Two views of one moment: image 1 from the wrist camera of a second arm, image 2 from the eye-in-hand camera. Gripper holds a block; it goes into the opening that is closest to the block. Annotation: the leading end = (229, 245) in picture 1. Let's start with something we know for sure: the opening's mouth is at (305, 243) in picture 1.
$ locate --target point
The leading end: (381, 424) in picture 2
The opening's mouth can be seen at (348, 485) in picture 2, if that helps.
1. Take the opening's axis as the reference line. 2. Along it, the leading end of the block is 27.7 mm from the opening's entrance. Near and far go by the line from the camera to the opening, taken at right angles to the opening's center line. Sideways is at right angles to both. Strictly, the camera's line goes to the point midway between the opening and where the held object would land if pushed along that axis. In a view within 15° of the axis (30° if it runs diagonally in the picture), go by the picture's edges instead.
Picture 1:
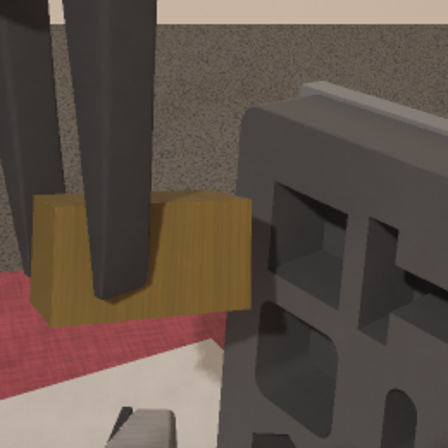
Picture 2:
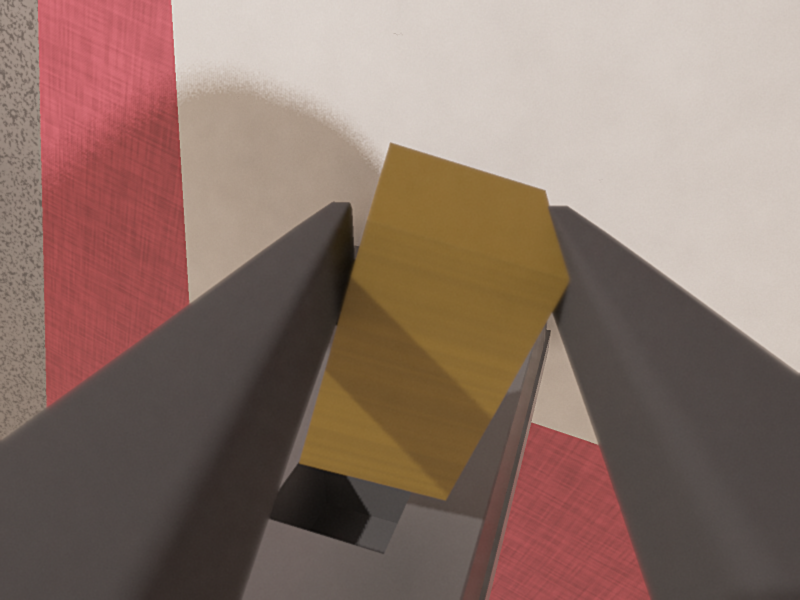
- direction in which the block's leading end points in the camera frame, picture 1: [0.91, 0.06, 0.40]
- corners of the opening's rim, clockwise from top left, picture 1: (274, 180), (348, 214), (338, 311), (267, 269)

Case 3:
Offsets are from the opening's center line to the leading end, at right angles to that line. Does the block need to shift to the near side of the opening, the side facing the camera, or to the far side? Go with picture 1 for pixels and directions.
near

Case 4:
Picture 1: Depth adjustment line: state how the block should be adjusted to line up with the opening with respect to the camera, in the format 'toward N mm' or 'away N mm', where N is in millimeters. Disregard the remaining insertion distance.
toward 9 mm
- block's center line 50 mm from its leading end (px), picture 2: (440, 276)
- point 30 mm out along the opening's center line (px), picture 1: (247, 264)
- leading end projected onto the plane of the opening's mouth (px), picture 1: (283, 227)
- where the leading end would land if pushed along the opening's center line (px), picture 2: (383, 500)

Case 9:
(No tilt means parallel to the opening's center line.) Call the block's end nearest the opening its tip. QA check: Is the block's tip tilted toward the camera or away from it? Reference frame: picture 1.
The tip is tilted 14° toward the camera.
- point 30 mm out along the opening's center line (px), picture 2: (342, 404)

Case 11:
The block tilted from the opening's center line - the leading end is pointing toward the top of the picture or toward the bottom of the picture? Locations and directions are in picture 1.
down

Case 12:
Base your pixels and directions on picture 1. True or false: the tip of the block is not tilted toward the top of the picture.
True
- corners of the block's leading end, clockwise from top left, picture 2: (328, 360), (448, 393), (445, 500), (298, 463)

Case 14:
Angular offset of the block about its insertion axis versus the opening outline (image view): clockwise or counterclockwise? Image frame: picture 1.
counterclockwise

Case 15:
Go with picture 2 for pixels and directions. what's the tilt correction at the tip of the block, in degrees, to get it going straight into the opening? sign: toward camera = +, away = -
+11°

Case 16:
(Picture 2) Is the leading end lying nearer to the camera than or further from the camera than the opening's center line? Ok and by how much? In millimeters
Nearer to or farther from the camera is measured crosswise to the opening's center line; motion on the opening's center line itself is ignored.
nearer, 7 mm

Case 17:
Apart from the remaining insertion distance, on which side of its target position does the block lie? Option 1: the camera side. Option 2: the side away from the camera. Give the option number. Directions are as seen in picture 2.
1
